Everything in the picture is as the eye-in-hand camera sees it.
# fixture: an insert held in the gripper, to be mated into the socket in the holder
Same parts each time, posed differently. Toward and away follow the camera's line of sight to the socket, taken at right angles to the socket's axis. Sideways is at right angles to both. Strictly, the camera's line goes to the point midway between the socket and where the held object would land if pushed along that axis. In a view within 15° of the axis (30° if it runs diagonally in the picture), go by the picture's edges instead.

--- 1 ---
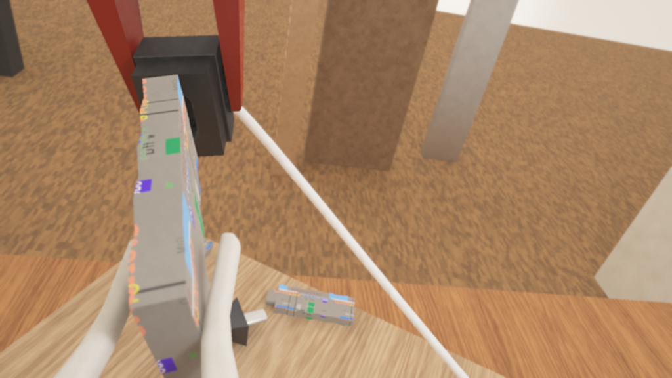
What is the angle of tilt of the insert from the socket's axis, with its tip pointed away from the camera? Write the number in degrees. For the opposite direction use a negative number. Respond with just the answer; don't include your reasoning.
5.2
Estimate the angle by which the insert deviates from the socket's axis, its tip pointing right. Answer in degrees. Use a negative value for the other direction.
-9.3
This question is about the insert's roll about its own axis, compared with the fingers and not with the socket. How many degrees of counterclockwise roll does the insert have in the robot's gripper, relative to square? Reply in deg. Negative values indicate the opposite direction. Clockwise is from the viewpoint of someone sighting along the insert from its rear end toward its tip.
0.1
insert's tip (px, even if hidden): (172, 106)
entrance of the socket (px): (181, 118)

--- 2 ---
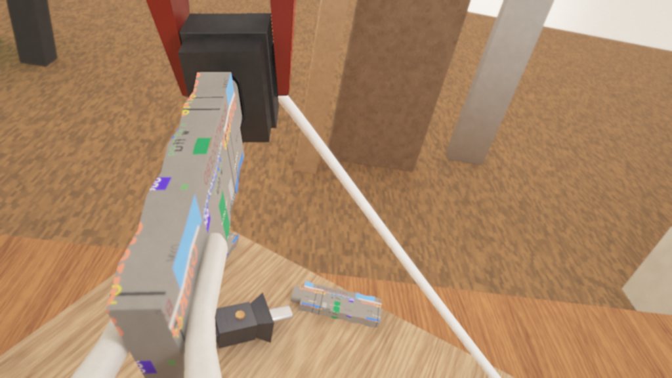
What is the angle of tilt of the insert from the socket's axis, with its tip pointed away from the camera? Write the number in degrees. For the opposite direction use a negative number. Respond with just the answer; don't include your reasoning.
0.0
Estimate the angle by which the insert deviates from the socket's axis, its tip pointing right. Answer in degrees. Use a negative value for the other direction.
0.0
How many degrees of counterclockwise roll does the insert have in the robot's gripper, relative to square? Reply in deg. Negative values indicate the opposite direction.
0.0
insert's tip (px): (227, 101)
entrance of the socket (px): (227, 100)

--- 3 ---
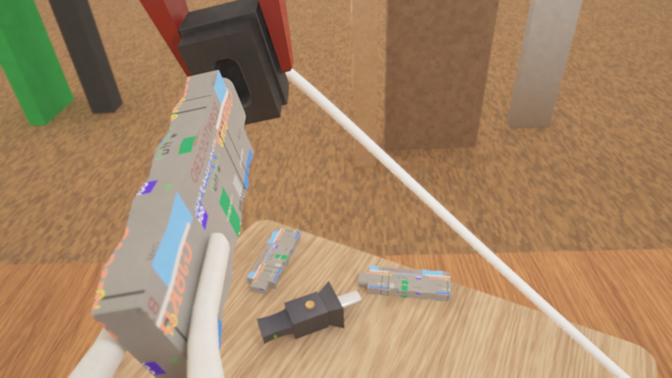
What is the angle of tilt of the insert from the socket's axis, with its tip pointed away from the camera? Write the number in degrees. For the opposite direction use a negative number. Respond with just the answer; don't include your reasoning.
-0.1
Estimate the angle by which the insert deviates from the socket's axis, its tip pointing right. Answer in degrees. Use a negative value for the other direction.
0.1
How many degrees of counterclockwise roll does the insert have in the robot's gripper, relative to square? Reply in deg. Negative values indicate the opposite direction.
12.9
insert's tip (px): (227, 101)
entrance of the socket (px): (231, 84)
